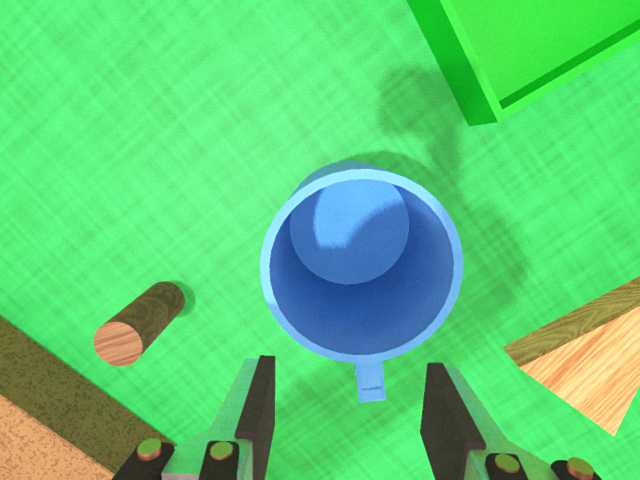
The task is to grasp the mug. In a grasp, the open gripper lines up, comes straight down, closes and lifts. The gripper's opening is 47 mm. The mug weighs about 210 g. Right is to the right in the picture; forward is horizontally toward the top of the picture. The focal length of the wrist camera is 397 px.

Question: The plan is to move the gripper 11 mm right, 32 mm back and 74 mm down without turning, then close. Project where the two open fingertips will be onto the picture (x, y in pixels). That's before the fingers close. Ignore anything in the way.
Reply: (316, 360) and (407, 364)

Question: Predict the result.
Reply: It's held firmly, and lifts cleanly.

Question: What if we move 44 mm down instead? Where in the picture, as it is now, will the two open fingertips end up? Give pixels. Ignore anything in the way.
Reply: (288, 329) and (398, 334)

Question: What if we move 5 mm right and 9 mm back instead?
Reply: (290, 416) and (436, 422)

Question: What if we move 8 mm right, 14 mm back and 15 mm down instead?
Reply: (303, 401) and (432, 407)

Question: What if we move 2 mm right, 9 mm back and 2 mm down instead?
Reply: (283, 412) and (426, 419)

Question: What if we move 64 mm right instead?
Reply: (476, 394) and (626, 400)

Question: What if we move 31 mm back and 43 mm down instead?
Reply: (289, 396) and (396, 401)

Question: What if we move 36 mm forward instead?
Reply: (272, 283) and (430, 290)

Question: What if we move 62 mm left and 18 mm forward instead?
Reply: (76, 339) and (226, 345)
